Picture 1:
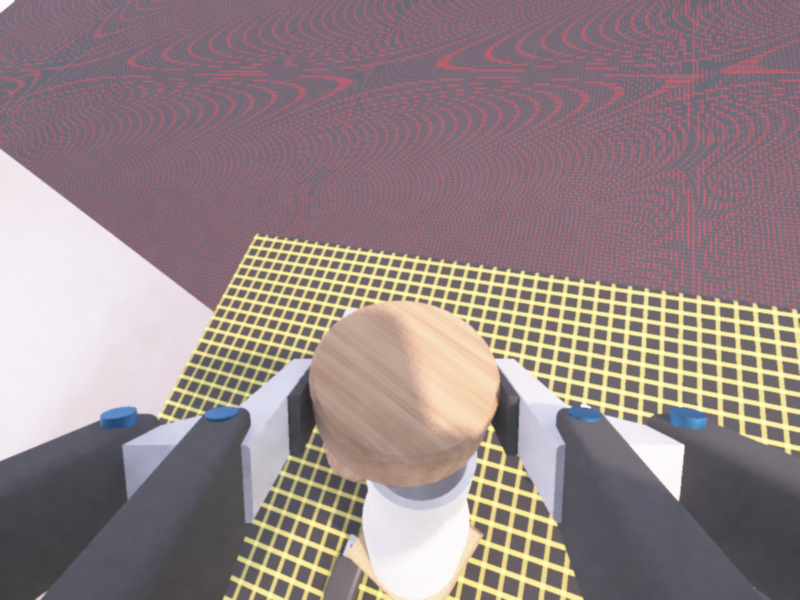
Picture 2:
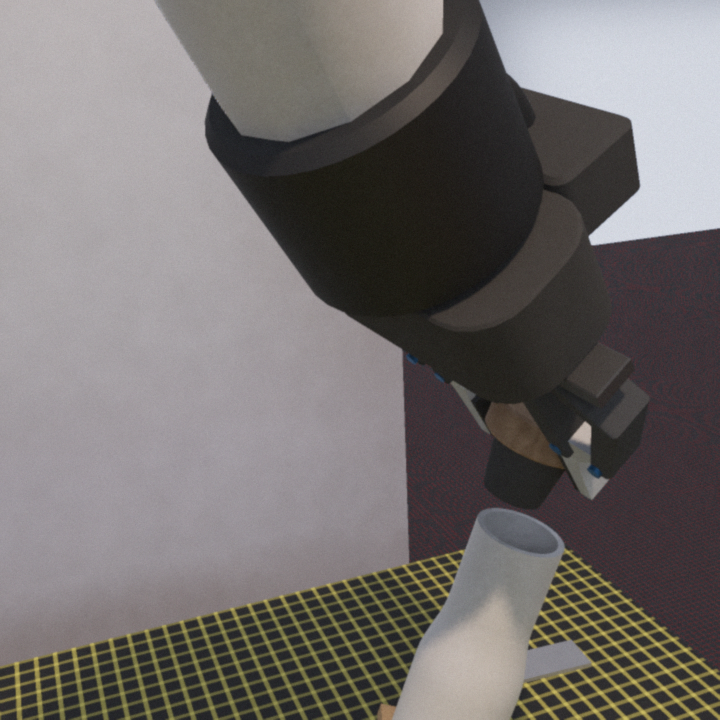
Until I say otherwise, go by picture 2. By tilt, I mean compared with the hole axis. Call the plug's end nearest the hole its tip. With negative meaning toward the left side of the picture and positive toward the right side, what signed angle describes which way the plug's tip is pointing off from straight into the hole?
-3.4°
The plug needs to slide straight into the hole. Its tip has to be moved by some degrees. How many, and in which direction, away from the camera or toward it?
2.1 degrees, toward the camera.
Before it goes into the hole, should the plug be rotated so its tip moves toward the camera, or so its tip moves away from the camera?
It should be rotated so its tip moves toward the camera.
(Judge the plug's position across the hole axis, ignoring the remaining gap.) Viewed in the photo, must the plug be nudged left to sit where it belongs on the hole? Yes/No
No
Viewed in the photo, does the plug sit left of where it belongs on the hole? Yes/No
Yes
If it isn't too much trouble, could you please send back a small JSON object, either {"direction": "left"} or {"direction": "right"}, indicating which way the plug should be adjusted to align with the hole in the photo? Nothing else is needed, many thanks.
{"direction": "right"}
